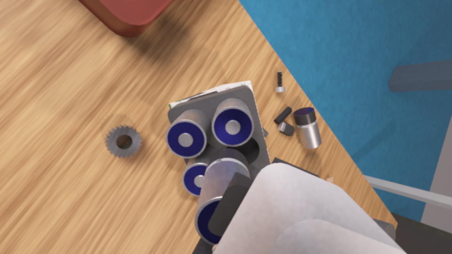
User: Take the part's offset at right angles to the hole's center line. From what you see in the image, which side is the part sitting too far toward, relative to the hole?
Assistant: The left

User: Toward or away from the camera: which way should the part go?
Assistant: Away from the camera

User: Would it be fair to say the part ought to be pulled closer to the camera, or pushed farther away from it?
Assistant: pushed
